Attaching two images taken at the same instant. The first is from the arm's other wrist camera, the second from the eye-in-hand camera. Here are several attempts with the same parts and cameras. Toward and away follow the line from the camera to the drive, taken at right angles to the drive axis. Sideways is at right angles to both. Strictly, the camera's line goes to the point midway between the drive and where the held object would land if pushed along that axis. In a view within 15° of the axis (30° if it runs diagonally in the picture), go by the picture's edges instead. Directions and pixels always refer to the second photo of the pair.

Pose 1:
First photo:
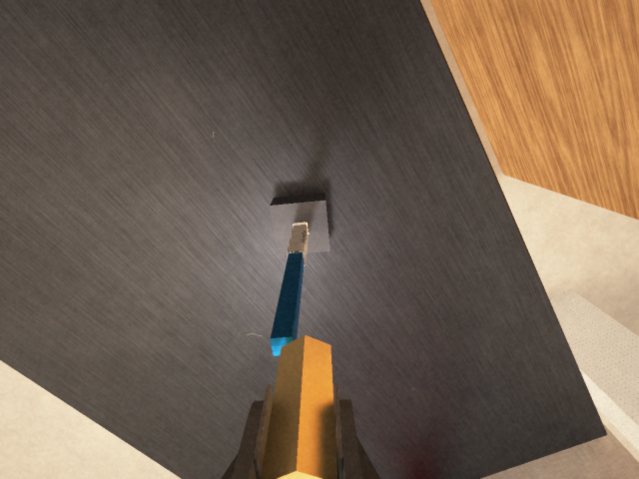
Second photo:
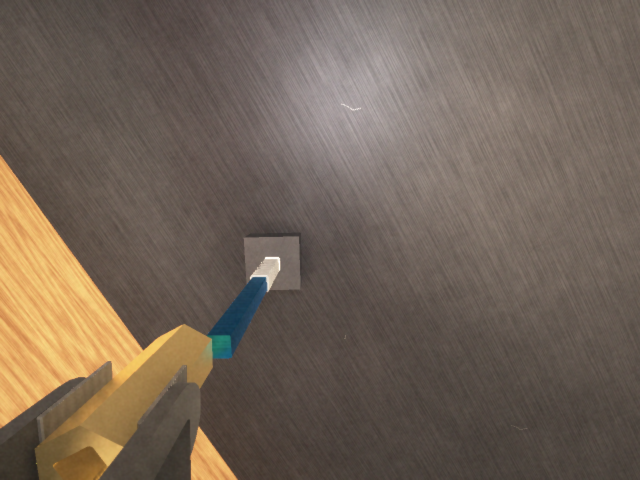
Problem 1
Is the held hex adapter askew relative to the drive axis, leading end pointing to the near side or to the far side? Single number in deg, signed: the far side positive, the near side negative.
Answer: 0

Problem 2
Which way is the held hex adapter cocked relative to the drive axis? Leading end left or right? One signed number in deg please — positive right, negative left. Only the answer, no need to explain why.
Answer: 0
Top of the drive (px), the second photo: [218, 347]
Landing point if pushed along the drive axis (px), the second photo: [192, 344]
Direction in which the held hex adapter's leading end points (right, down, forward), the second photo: [-0.01, -0.16, 0.99]

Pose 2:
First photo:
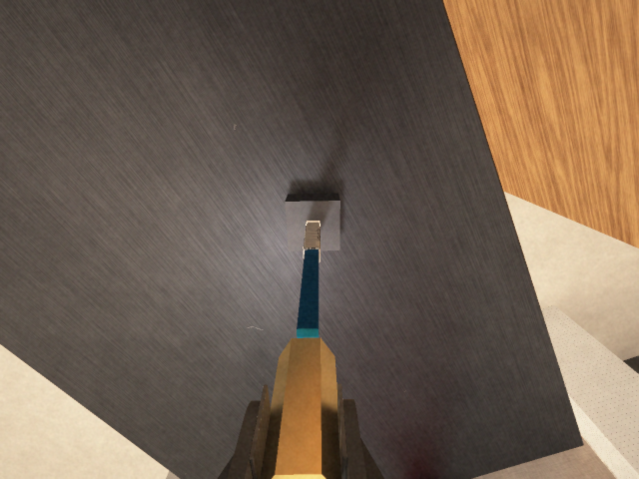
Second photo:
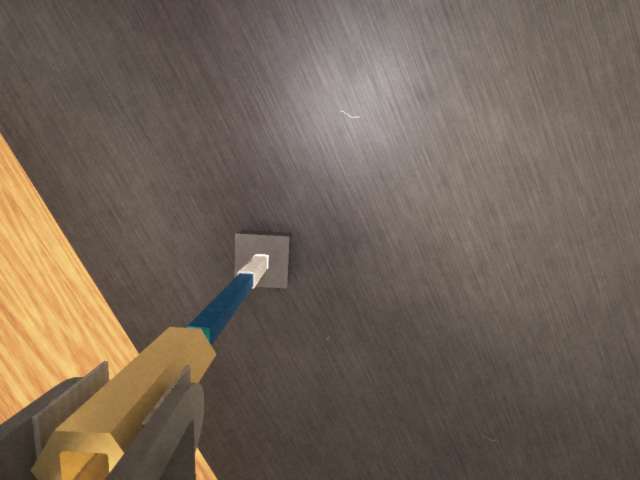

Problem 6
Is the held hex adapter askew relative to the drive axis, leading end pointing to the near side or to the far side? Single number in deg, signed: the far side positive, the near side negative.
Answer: 0

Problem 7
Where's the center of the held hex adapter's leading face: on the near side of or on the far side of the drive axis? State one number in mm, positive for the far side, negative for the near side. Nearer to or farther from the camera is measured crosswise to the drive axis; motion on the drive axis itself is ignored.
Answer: 0

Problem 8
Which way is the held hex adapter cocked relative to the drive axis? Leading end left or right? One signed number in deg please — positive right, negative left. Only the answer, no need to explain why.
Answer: 0
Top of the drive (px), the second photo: [197, 338]
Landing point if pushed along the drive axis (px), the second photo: [197, 338]
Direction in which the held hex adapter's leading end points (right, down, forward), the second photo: [-0.01, -0.16, 0.99]

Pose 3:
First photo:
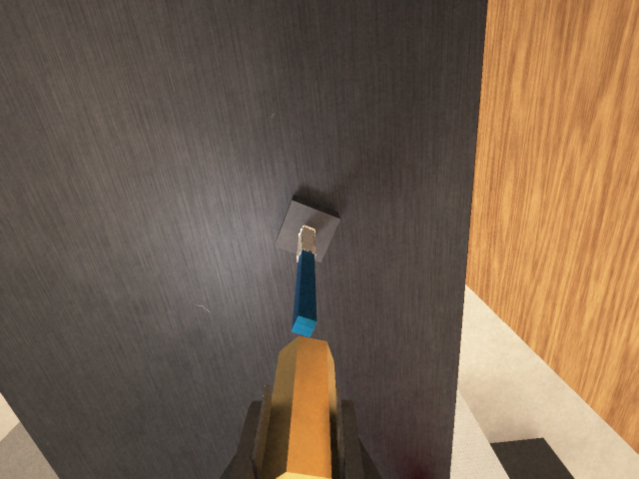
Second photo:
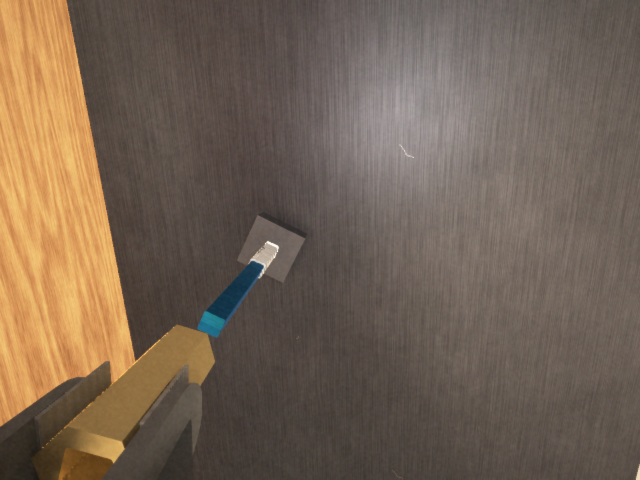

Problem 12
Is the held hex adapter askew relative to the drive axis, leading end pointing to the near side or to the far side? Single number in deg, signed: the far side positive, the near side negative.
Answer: 4

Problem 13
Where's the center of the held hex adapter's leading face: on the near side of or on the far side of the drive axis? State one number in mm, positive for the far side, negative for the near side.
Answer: 1
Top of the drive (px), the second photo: [211, 324]
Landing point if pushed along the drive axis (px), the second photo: [207, 325]
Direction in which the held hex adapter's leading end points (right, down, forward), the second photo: [-0.01, -0.16, 0.99]

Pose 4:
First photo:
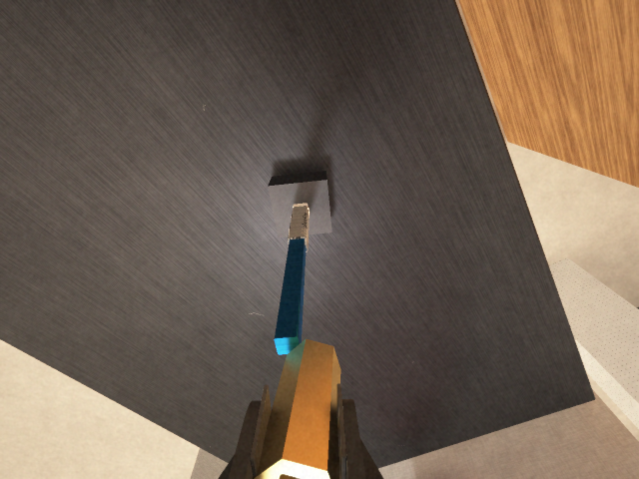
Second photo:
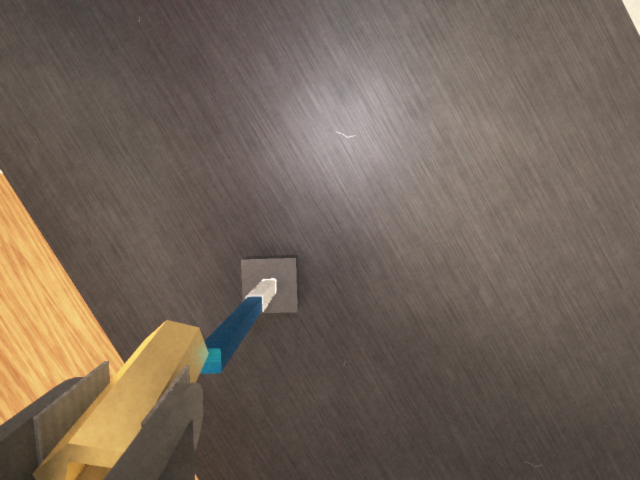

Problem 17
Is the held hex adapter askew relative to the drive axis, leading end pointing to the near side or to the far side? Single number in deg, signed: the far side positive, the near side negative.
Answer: -6

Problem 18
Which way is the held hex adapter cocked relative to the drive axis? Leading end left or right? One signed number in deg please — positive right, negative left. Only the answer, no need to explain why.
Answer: -12
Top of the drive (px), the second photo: [208, 361]
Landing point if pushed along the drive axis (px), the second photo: [181, 343]
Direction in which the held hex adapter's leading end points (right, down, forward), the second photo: [-0.08, -0.27, 0.96]
